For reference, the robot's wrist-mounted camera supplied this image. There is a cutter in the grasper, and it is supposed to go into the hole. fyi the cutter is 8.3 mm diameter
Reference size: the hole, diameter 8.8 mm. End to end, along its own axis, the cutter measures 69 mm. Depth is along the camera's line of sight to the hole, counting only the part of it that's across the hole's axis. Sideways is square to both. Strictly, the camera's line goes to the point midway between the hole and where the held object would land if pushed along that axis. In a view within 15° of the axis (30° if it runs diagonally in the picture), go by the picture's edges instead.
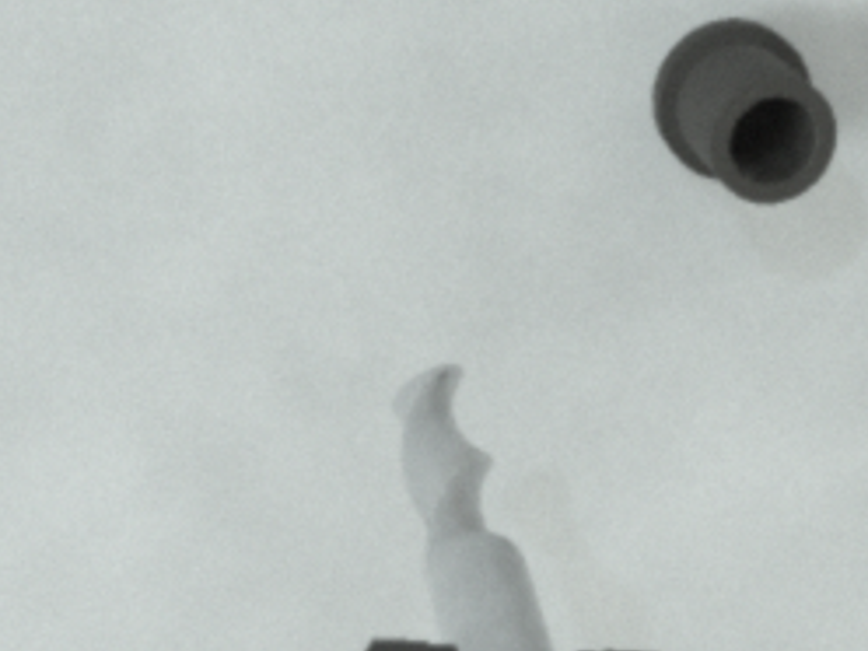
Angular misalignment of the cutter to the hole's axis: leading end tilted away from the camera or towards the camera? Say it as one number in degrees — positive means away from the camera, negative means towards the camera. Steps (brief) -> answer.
If it were straight, the cutter would be seen about 20° from end-on
It's seen about 24° from end-on
Its back end leans 24 - 20 = 4° away from the camera, so its leading end points towards the camera
So: -4
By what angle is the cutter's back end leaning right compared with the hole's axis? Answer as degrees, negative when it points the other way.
0
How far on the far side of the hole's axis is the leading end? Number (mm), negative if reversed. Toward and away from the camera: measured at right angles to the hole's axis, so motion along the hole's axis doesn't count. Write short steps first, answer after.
Leading end at [427, 389], hole at [773, 141]
Gap along the axis ≈ 14.9 mm
Pushed straight in, it lands at [418, 342]
Its miss has a component of 2.8 px away from the camera
Scale that way ≈ 9.16 px/mm
Offset = 2.8 / 9.16 = 0.3 mm
So: 0.3
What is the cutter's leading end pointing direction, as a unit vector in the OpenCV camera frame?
[-0.07, -0.50, 0.86]
